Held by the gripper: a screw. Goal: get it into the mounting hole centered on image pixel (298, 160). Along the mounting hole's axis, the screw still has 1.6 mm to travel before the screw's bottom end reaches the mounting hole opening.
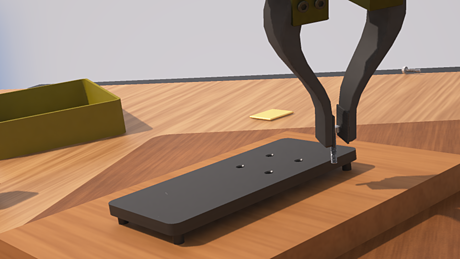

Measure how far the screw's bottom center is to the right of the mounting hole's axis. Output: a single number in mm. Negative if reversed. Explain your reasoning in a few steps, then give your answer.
Bottom at [334, 162], mounting hole at [298, 160]
Gap along the axis ≈ 1.6 mm
Pushed straight in, it lands at [334, 165]
Its miss has a component of 34.7 px to the right
Scale that way ≈ 1.97 px/mm
Offset = 34.7 / 1.97 = 17.6 mm
Answer: 17.6
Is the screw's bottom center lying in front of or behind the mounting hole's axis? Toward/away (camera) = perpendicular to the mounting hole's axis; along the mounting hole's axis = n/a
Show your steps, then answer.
Bottom at [334, 162], mounting hole at [298, 160]
Gap along the axis ≈ 1.6 mm
Pushed straight in, it lands at [334, 165]
Its miss has a component of 8.9 px toward the viewer
Scale that way ≈ 0.57 px/mm
Offset = 8.9 / 0.57 = 15.6 mm
Answer: In front
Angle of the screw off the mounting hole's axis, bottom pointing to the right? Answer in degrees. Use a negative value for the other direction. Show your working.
Bottom at [334, 162]
10 mm back along its center line: [333, 143]
If it were straight, that would be at [332, 143]
The difference has a component of 1.2 px to the right
At about 2.03 px/mm, that's 1.2 / 2.03 = 0.6 mm
Its top leans asin(0.6 / 10) = 3° that way, so its bottom points to the left
Answer: -3
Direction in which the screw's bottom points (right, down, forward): [0.07, 0.97, 0.21]
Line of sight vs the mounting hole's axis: 73°
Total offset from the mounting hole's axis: 23.6 mm
